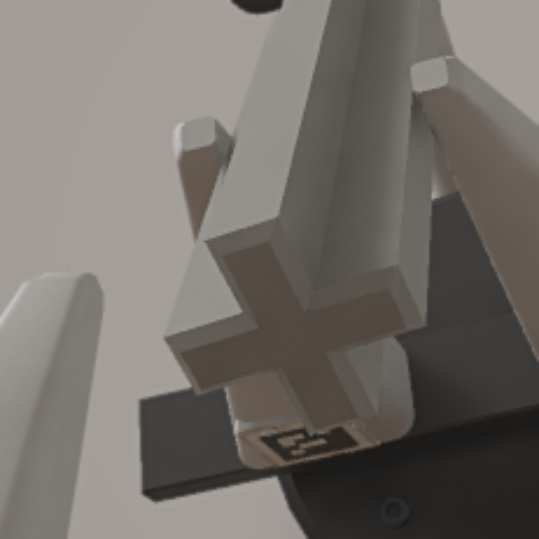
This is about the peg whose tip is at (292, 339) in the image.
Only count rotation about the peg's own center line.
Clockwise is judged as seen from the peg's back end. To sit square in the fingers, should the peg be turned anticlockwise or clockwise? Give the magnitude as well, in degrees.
anticlockwise, 5°

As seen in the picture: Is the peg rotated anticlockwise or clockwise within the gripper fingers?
anticlockwise
